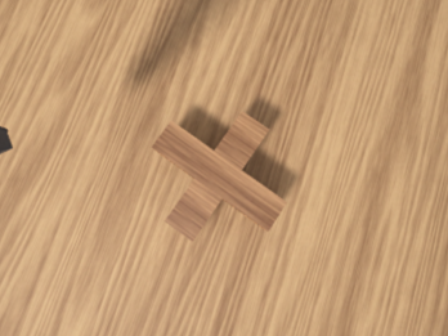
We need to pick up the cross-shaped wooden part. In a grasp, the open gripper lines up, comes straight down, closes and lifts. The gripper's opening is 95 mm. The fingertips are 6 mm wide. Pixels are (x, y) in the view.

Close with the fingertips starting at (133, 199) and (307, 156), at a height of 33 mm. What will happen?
The fingers miss it, and close on air.
